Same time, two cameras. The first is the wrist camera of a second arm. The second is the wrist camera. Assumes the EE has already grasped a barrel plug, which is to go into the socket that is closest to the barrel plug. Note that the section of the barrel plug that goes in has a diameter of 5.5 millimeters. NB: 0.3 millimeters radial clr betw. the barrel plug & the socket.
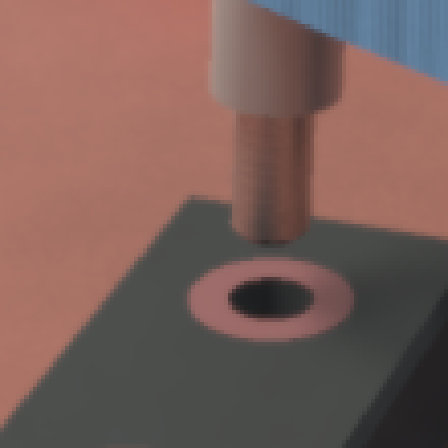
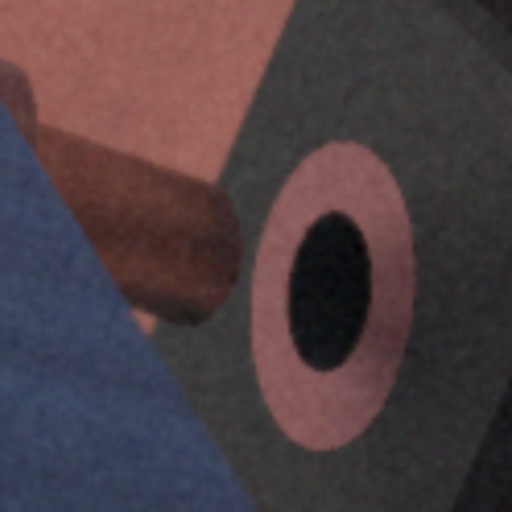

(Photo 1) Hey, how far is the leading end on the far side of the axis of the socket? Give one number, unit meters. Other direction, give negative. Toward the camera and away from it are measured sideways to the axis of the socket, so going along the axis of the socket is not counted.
0.000
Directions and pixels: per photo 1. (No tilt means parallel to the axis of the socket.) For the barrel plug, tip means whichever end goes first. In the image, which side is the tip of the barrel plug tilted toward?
Left
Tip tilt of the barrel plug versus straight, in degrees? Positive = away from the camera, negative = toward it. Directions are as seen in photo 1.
-2°
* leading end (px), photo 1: (270, 234)
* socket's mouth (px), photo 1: (271, 299)
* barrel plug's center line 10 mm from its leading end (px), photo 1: (275, 103)
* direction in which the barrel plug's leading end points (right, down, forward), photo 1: [0.00, 0.86, 0.51]
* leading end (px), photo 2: (215, 259)
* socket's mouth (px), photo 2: (329, 290)
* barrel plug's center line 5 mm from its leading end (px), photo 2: (109, 223)
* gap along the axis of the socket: 0.005 m
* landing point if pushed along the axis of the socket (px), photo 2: (327, 293)
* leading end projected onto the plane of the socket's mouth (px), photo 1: (269, 300)
